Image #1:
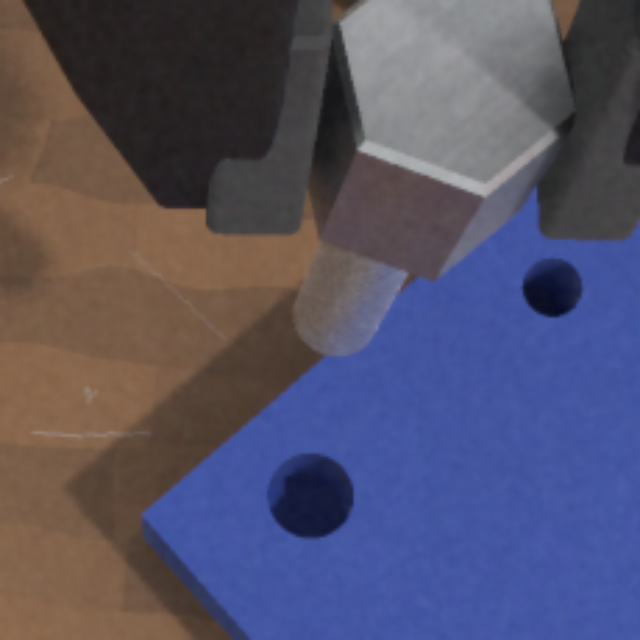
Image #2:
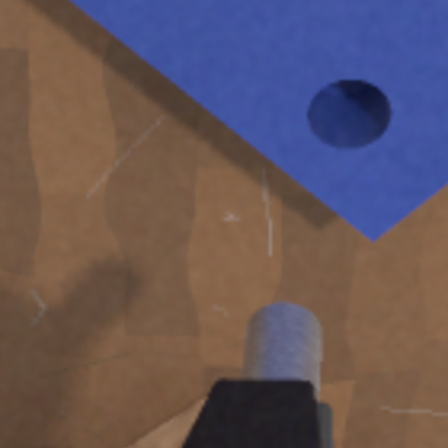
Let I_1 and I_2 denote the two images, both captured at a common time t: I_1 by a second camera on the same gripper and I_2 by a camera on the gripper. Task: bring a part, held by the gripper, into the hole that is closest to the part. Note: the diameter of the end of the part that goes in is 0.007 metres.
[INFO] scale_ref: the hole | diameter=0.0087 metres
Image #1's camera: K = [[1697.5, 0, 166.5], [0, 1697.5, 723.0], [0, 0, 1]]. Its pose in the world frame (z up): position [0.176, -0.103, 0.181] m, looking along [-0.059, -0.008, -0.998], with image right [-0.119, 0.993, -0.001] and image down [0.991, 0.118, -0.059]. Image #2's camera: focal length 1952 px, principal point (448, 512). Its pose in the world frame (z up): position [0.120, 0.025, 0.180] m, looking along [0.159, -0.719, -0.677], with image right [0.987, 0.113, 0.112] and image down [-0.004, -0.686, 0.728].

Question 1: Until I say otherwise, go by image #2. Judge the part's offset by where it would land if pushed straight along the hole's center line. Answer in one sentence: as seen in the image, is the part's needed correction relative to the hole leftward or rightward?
Its needed correction is rightward.
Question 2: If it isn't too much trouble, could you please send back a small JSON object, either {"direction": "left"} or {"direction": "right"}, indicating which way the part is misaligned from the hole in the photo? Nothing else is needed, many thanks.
{"direction": "left"}
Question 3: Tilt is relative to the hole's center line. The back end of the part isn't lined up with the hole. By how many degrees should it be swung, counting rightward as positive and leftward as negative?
+5°
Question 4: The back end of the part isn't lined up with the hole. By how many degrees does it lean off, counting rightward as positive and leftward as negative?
-5°
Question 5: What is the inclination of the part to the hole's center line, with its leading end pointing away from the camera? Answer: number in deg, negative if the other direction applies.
6
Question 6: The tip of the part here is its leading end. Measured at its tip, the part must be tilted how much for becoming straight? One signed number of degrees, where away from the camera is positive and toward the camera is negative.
-6°
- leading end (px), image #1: (335, 315)
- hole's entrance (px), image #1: (310, 495)
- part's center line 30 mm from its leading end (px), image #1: (425, 132)
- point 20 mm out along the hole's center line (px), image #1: (329, 451)
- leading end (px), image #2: (284, 333)
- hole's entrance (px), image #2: (349, 114)
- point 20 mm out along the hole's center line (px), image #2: (365, 238)
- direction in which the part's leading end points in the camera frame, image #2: [-0.02, -0.66, 0.75]
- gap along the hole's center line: 32.0 mm
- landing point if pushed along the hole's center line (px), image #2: (266, 125)
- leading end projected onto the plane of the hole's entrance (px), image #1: (303, 411)
